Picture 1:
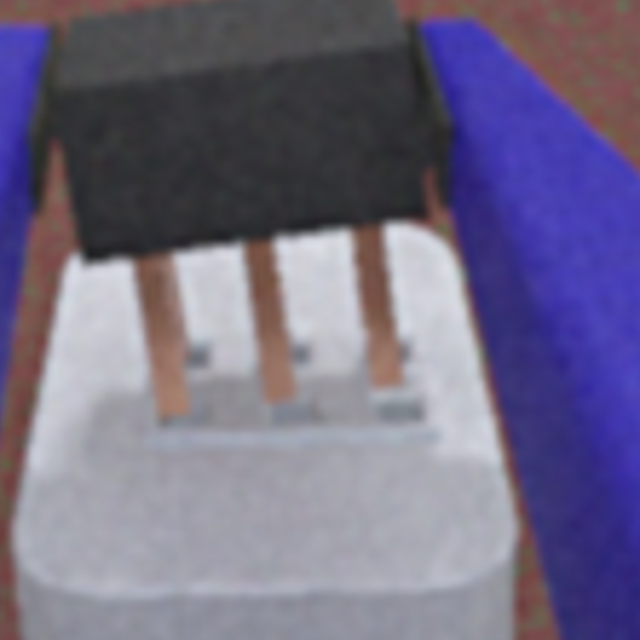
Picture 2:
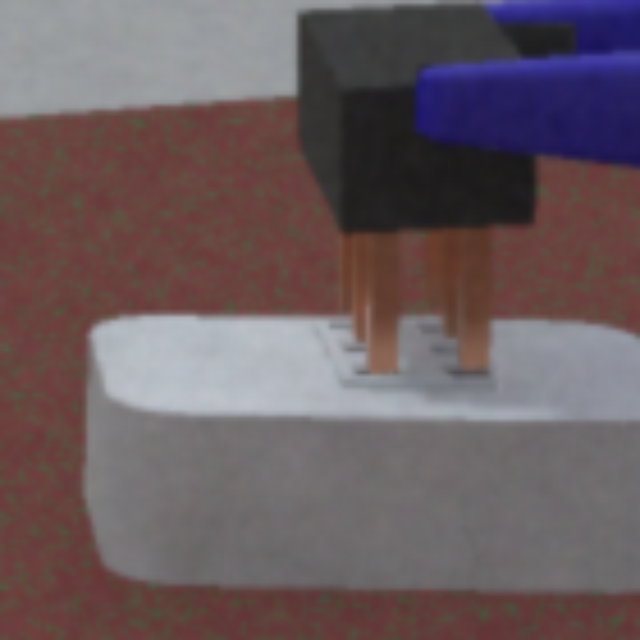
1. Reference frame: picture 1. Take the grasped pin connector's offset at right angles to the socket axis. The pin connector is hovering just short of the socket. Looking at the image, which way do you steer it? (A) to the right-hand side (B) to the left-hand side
A
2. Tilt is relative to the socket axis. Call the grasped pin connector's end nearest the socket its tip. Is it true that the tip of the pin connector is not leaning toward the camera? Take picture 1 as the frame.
No
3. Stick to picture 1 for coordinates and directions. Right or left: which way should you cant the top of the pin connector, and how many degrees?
Right, 6.2 degrees
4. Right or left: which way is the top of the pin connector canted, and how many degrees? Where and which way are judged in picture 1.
Left, 6.2 degrees
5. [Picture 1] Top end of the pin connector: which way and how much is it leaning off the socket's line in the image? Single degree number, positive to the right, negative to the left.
-6.2°
